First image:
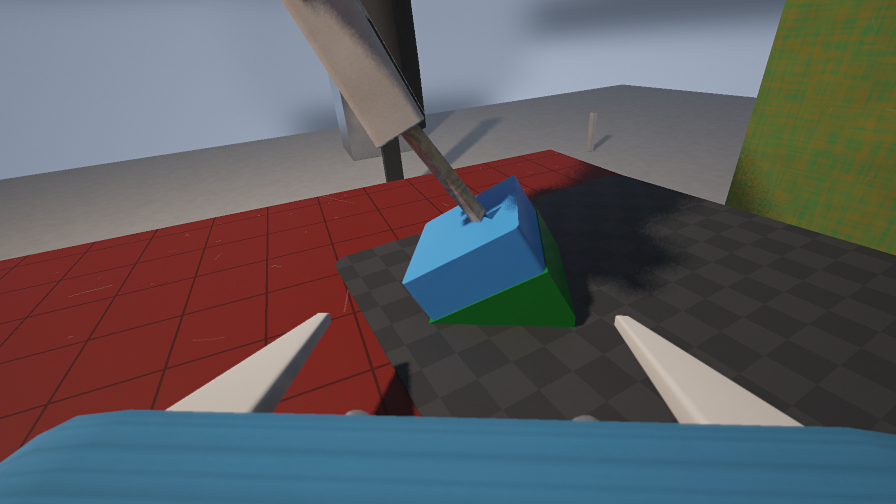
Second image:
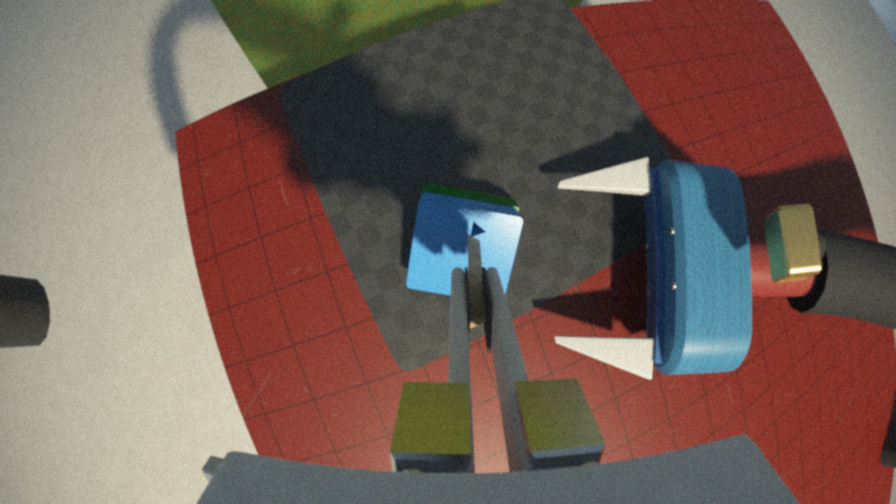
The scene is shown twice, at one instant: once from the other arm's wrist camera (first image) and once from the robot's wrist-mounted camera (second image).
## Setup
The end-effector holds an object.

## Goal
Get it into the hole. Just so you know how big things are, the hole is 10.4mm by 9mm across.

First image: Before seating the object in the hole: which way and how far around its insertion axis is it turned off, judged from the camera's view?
counterclockwise 10°
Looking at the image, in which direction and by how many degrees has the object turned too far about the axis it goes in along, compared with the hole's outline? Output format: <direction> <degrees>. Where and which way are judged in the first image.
counterclockwise 10
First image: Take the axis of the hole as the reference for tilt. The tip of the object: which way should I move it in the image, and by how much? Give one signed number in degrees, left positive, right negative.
5°
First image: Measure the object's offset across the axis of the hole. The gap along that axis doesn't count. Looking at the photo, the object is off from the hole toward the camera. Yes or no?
No
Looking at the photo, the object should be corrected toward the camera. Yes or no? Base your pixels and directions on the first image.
Yes
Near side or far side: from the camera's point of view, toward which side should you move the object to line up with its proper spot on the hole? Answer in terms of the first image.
Near side
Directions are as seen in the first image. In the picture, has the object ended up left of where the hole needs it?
Yes
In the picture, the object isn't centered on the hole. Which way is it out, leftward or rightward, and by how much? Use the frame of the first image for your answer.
Leftward, 5.8 mm
